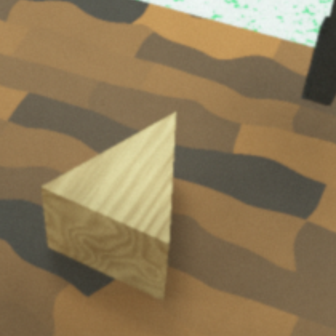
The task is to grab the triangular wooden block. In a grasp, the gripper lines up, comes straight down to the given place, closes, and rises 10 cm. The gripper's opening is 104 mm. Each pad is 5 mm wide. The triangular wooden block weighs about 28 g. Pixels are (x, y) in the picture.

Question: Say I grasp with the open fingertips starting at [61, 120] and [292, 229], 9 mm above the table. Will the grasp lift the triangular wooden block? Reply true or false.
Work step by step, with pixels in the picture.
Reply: Way in: clear.
The fingers overlap it by 26 mm from their tips.
Width at the pads: 6 mm
Once gripped, the pads press on it about 25° from head-on.
Weight: about 28 g
Center of mass: [128, 209], 30 mm horizontally from the middle of where it's gripped
The pads can hold that.
Answer: true
